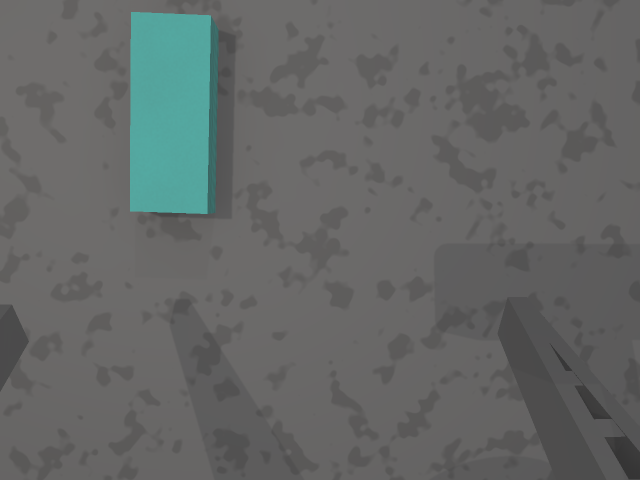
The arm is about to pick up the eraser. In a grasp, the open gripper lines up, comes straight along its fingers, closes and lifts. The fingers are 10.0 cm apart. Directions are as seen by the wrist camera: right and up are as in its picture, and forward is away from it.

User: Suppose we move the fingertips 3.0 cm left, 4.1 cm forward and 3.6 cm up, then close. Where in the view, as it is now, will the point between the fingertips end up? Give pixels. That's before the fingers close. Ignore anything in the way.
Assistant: (177, 171)

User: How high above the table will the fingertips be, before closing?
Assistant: 0.7 cm

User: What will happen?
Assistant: It's held firmly, and lifts cleanly.
